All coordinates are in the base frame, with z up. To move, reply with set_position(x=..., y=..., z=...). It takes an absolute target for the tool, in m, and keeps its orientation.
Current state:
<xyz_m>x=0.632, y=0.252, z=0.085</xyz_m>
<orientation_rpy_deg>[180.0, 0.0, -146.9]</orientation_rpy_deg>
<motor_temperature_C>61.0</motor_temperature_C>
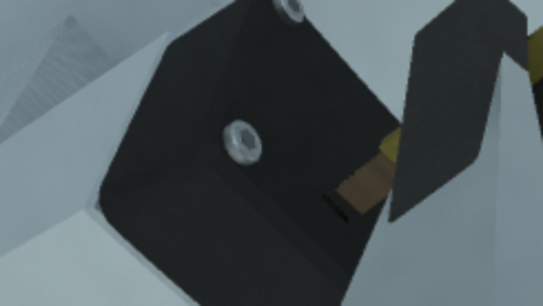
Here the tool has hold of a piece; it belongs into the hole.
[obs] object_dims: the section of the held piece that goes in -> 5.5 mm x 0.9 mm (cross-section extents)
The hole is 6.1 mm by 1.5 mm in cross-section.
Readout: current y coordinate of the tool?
0.252 m
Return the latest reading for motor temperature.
61.0 C
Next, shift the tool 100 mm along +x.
set_position(x=0.732, y=0.252, z=0.085)
